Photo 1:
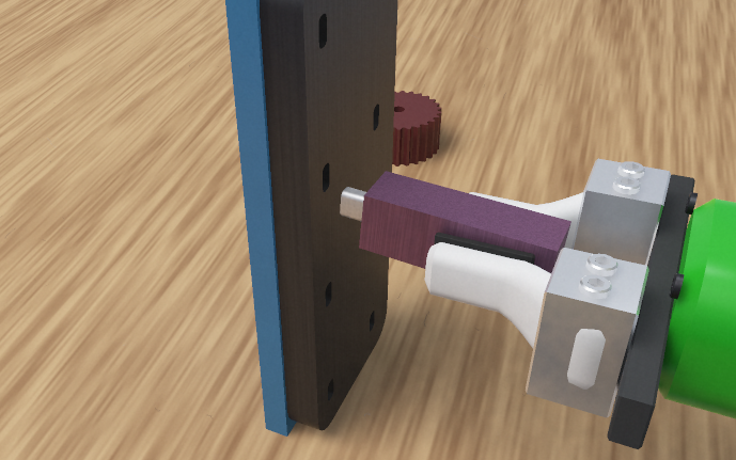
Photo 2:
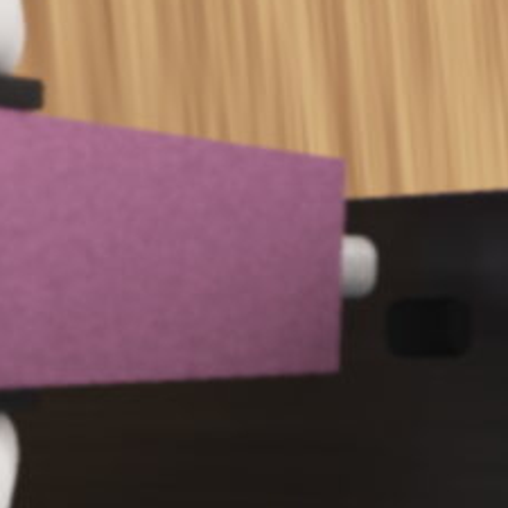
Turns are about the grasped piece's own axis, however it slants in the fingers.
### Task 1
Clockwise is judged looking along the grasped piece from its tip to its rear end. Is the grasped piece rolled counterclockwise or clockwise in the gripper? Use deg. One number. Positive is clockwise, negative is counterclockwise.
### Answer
0
